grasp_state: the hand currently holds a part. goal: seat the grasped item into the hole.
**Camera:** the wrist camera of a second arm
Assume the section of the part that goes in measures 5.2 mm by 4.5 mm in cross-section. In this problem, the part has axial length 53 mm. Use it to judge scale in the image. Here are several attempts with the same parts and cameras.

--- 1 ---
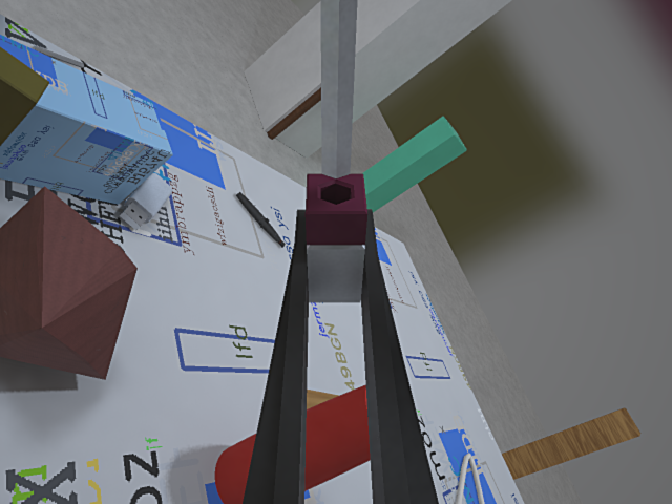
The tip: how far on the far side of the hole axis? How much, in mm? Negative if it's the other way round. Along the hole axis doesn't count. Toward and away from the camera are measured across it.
0.0

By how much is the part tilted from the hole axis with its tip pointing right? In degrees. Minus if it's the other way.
0

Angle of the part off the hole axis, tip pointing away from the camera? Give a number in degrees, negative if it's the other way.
0
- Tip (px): x=335, y=170
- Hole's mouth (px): x=335, y=191
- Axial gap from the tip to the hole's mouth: 4.2 mm

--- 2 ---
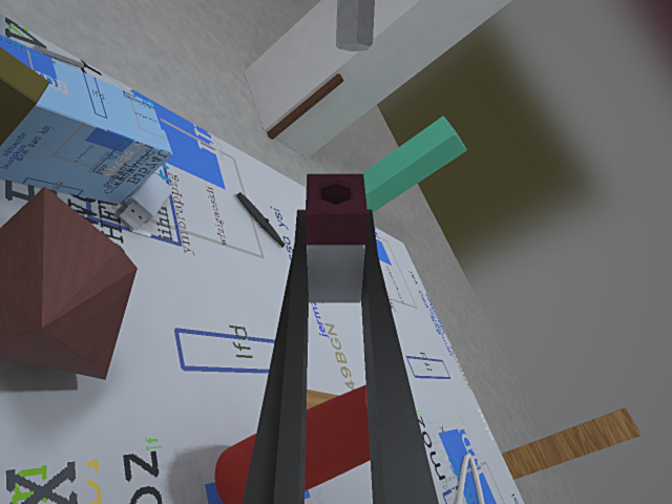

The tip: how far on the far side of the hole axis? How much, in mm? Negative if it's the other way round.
-1.5

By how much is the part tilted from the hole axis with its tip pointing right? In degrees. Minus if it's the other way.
-1

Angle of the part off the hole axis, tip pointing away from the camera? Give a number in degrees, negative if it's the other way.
-35
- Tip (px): x=353, y=47
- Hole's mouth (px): x=335, y=191
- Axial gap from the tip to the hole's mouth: 24.6 mm

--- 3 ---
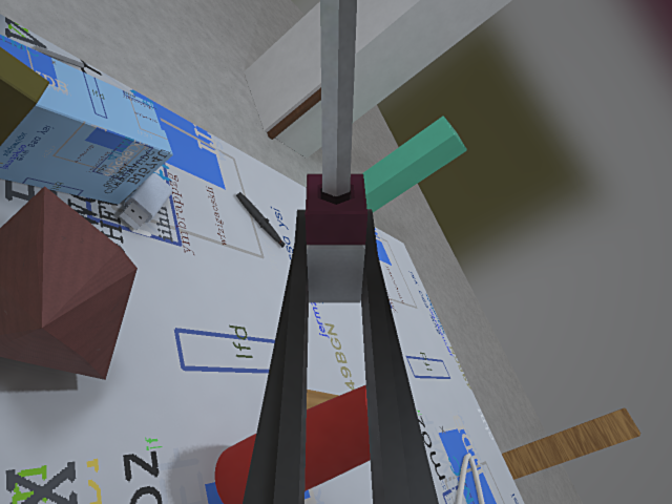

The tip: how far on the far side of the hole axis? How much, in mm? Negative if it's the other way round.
0.0

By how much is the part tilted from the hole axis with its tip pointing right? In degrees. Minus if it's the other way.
0

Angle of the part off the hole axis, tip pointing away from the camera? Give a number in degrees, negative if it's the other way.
0
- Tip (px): x=336, y=188
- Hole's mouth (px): x=335, y=191
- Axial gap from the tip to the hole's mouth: 0.6 mm

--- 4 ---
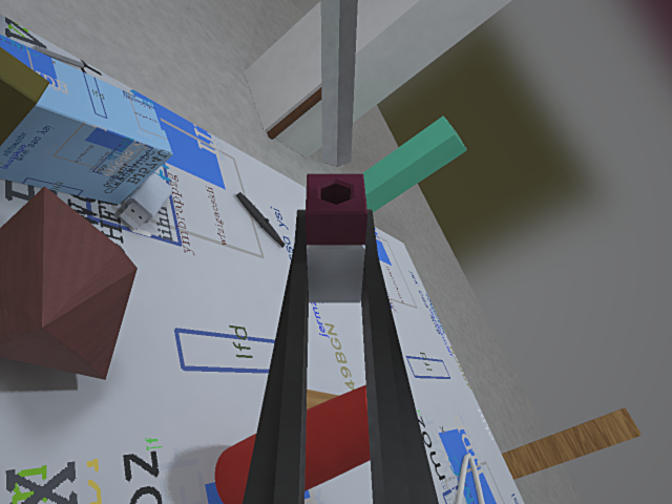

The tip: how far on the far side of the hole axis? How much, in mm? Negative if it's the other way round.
0.0

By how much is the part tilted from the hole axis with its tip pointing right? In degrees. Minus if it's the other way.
0

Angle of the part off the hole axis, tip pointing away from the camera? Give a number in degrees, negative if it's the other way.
0
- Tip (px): x=336, y=158
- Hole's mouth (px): x=335, y=191
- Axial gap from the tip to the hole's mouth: 6.5 mm

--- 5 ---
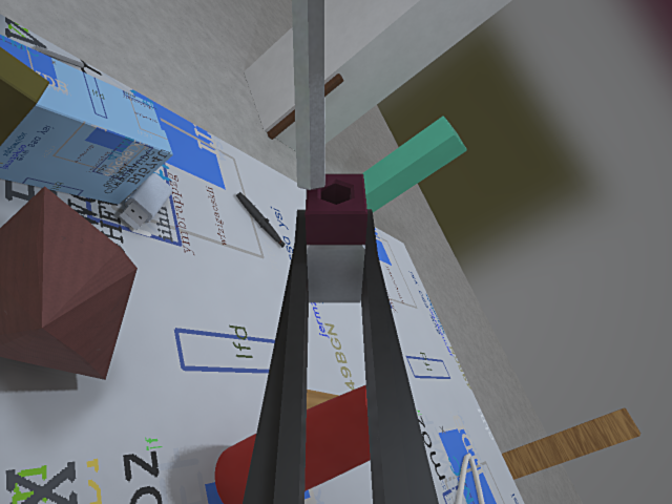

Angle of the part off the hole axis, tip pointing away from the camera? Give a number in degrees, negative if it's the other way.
-19
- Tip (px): x=311, y=185
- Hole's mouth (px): x=335, y=191
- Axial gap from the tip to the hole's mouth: 1.1 mm

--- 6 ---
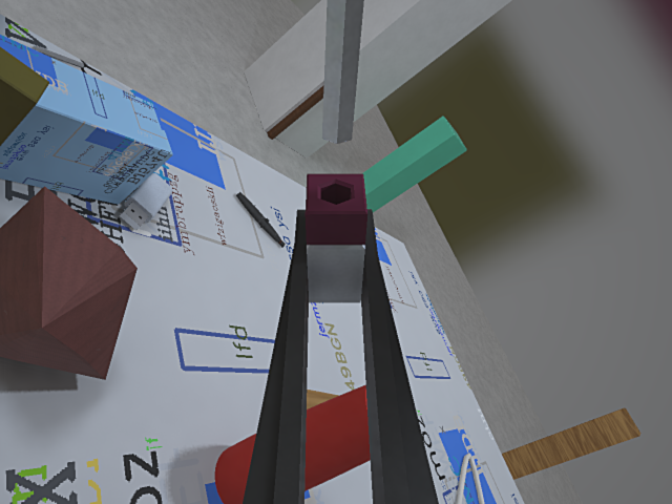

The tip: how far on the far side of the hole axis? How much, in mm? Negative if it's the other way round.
0.1

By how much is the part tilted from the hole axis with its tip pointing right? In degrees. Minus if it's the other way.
-2

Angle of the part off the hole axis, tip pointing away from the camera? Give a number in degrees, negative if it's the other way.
0
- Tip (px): x=336, y=136
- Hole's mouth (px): x=335, y=191
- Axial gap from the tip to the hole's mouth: 10.6 mm

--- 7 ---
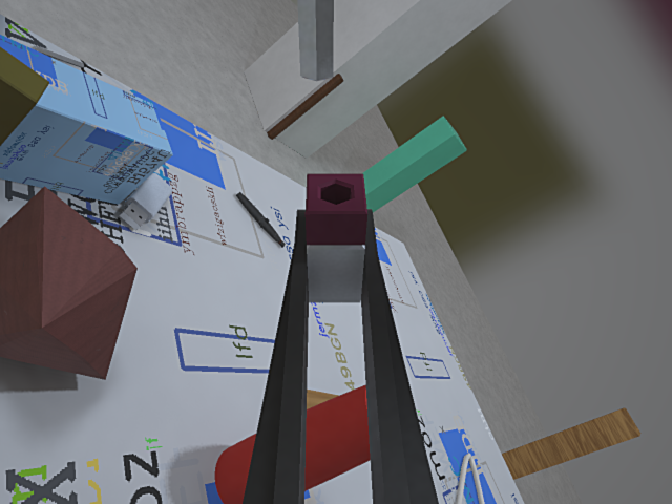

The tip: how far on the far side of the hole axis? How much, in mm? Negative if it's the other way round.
1.2

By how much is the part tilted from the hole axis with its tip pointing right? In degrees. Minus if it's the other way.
0

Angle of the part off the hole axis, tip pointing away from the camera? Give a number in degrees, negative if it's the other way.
0
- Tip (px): x=316, y=74
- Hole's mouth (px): x=335, y=191
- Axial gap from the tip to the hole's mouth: 19.8 mm

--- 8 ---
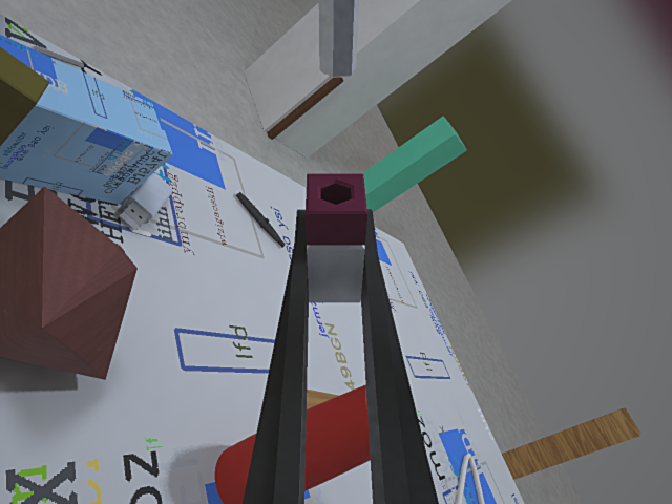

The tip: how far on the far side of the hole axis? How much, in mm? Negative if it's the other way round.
0.2

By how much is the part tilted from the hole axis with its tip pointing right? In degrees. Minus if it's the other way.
0

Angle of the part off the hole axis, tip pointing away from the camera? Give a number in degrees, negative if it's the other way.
0
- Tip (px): x=338, y=70
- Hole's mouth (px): x=335, y=191
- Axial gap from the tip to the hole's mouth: 20.7 mm
